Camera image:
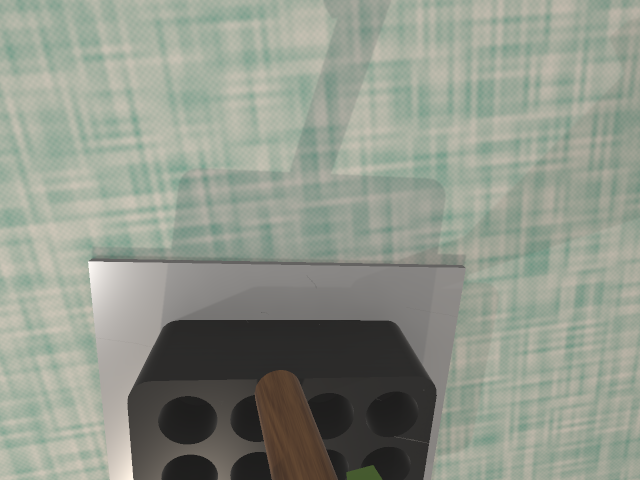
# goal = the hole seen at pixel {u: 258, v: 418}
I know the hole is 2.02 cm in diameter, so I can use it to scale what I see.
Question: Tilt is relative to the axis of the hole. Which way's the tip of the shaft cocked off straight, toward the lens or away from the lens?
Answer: Away

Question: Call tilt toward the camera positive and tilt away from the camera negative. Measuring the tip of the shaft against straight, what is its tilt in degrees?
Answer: -2°

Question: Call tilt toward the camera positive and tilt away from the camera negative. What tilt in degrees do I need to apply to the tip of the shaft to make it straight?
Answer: +2°

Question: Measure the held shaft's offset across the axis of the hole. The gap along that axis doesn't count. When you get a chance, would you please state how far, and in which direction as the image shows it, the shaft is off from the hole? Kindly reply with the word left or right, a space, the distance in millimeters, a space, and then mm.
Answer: right 7 mm

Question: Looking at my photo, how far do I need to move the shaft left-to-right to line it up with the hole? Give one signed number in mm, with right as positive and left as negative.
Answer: -7 mm

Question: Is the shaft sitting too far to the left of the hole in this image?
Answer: No

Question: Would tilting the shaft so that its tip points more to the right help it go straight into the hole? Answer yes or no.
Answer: yes

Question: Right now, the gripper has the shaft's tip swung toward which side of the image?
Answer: Left

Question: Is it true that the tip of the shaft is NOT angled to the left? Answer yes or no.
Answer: no

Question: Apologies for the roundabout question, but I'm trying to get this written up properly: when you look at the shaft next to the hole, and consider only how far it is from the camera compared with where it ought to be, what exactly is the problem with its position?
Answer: It's too close to the camera

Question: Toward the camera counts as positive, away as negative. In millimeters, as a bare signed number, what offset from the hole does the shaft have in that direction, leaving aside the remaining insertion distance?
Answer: 12

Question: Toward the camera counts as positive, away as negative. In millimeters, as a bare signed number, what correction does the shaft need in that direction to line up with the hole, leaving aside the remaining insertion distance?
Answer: -12
